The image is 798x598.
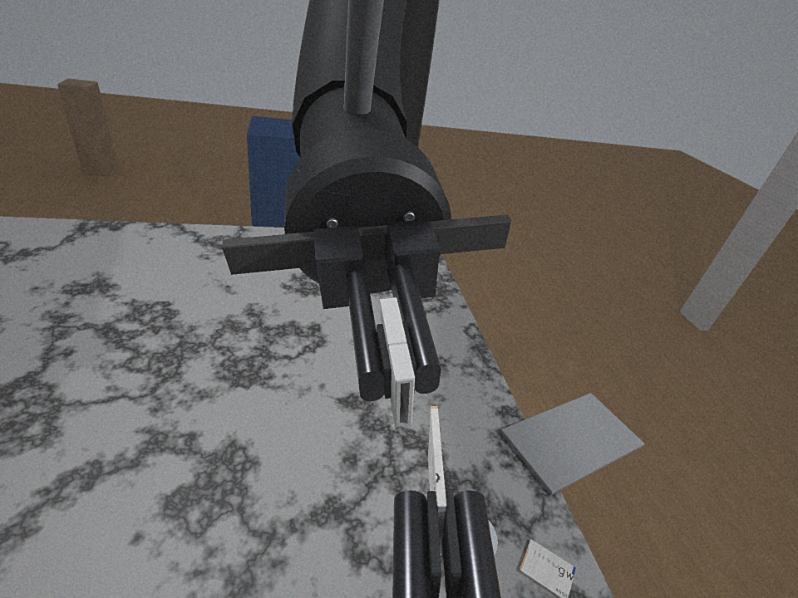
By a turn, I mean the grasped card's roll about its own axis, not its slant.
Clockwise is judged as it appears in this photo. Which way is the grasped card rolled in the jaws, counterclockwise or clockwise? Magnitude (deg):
0 deg
